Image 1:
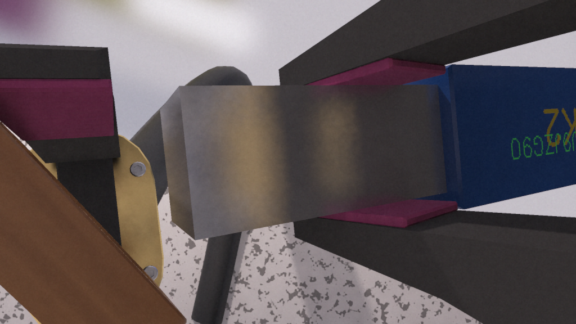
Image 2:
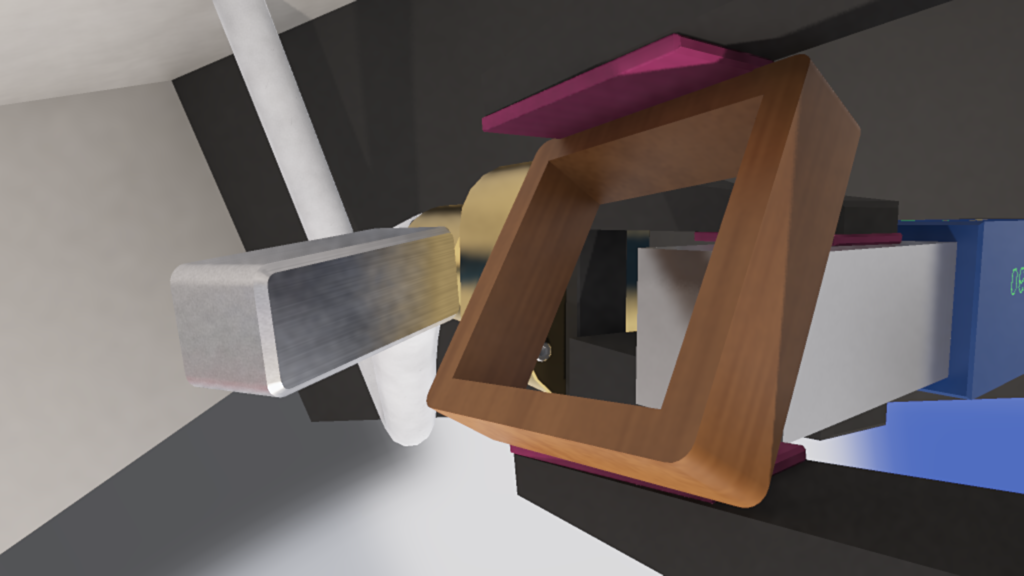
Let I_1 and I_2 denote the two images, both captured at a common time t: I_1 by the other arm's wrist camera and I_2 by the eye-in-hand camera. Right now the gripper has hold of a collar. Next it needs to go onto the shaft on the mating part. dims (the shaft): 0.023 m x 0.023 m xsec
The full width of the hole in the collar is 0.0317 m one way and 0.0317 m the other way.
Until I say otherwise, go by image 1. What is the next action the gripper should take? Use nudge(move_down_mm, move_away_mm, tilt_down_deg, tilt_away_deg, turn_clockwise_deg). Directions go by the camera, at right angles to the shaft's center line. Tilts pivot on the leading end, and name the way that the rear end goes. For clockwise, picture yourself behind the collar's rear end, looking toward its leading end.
nudge(-6.3, -3.2, -33, 4, 6)
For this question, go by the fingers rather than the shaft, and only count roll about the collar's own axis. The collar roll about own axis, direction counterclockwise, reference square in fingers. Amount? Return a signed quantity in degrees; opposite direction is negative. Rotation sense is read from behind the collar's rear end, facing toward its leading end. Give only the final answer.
-1
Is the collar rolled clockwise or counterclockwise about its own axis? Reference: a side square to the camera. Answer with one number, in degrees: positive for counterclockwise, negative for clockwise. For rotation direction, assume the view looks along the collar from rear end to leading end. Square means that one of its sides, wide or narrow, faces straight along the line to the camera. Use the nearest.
2
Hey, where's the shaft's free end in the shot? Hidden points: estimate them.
x=174, y=164
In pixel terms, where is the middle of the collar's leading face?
x=87, y=212
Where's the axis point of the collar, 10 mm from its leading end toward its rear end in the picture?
x=29, y=256
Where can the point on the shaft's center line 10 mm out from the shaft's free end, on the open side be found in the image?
x=112, y=170
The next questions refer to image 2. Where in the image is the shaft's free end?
x=703, y=338
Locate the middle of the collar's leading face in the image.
x=650, y=300
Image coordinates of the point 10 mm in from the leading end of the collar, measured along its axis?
x=593, y=255
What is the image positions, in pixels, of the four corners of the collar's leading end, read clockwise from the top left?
x=590, y=186, x=865, y=120, x=764, y=514, x=485, y=438
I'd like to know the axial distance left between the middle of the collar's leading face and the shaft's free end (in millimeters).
14 mm
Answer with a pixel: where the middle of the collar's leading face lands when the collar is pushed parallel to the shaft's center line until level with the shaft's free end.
x=724, y=291
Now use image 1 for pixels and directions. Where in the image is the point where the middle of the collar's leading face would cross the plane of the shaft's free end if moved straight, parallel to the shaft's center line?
x=175, y=199
